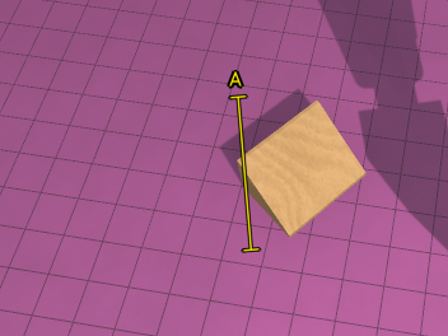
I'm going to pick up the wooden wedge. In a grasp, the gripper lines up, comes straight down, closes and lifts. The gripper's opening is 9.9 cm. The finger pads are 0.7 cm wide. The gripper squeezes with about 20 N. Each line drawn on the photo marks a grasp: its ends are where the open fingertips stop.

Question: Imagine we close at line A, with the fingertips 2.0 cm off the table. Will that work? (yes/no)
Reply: no
